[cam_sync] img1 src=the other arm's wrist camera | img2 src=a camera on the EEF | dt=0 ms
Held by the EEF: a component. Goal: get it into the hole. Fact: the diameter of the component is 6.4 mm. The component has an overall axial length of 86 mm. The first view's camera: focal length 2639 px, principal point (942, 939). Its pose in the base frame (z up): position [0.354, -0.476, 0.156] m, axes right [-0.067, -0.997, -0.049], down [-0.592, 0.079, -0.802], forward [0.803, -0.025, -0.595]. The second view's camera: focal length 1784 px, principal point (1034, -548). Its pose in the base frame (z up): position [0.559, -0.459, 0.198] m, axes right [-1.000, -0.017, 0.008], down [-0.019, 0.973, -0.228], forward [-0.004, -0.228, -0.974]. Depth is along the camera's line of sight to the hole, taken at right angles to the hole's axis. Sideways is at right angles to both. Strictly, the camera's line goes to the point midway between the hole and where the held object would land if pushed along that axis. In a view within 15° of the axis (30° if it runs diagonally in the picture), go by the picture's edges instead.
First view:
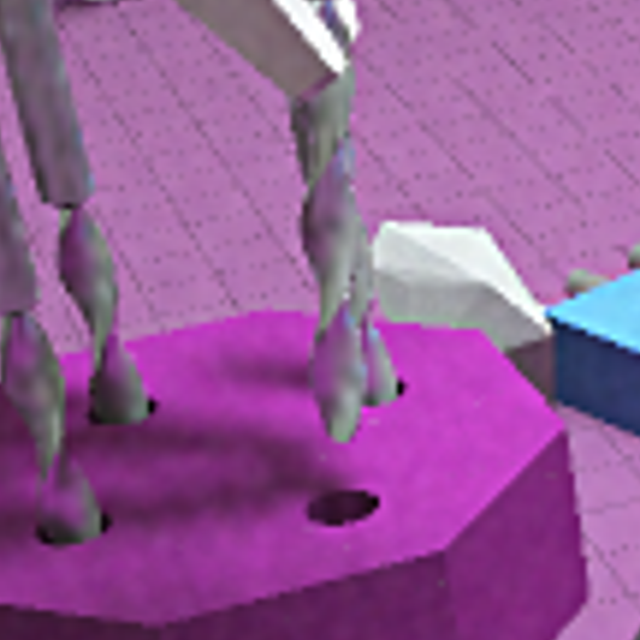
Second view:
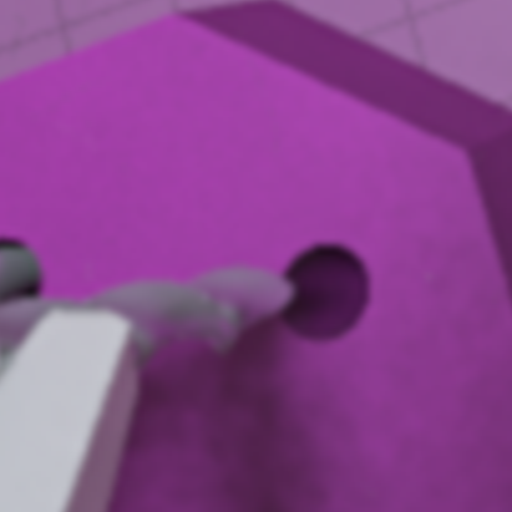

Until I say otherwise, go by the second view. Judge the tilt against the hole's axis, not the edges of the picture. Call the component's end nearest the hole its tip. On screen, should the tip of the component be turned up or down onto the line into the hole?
up
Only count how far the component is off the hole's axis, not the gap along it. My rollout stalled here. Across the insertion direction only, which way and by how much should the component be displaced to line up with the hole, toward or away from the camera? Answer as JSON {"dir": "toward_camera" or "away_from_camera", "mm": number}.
{"dir": "toward_camera", "mm": 2.2}
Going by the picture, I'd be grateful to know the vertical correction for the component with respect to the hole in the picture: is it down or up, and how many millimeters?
Down, 2.2 mm
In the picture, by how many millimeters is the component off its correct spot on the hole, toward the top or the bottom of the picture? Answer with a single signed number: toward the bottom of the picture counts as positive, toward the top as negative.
-2.2 mm
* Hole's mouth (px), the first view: (342, 507)
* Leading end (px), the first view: (339, 430)
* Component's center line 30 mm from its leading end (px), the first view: (326, 161)
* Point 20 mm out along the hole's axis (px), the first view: (307, 336)
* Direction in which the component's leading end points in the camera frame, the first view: [-0.09, 0.81, 0.58]
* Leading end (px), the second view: (256, 302)
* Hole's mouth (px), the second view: (324, 292)
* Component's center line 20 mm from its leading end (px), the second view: (151, 324)
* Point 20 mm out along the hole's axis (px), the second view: (229, 349)
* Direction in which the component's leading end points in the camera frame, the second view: [-0.01, 0.36, 0.93]
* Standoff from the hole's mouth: 0.0078 m
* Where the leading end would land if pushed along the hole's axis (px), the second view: (292, 282)
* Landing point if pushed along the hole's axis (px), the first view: (352, 494)
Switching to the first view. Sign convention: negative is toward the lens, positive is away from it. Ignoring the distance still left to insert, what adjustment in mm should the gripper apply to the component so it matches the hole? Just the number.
-2.8
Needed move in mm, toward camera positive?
2.8 mm
